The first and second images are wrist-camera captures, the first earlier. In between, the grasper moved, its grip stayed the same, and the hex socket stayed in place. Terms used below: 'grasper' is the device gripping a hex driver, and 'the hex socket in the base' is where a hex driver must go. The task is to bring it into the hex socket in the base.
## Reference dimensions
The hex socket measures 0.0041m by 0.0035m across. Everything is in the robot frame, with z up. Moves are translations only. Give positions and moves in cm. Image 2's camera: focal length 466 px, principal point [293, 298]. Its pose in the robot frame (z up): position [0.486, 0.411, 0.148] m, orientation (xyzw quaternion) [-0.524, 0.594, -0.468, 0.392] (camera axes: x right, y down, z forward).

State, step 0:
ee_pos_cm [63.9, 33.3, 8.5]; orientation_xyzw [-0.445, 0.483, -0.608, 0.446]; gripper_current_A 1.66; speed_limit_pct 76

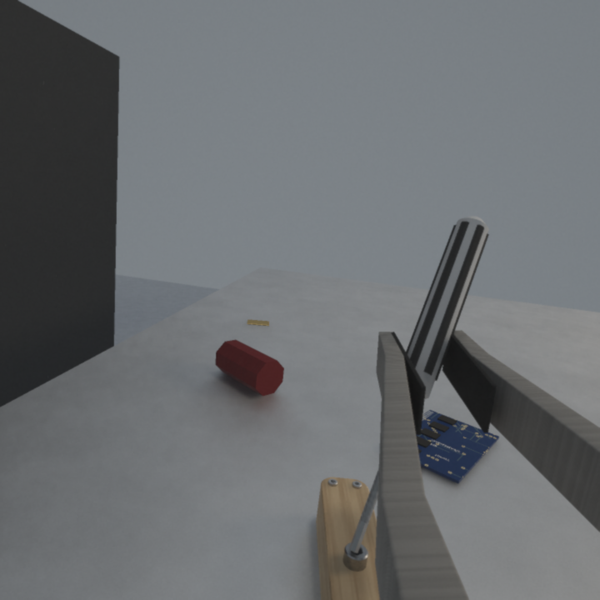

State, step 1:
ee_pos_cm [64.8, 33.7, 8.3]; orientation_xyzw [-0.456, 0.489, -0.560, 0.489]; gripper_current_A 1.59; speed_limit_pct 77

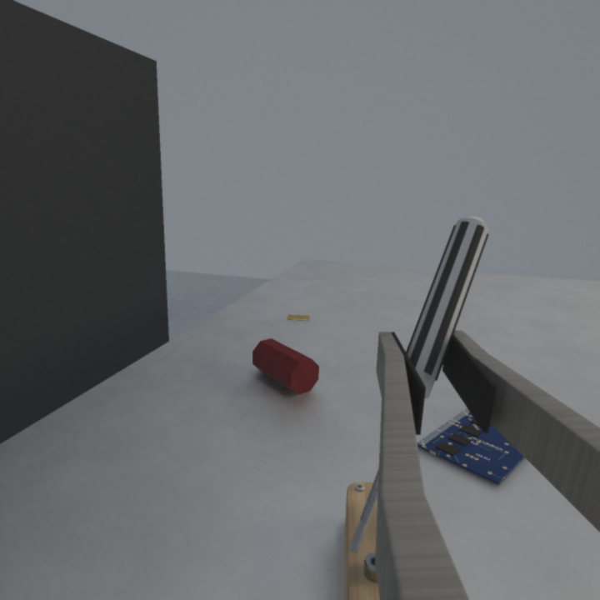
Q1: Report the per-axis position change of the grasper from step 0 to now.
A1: [0.9, 0.4, -0.2]
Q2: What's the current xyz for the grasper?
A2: [64.8, 33.7, 8.3]
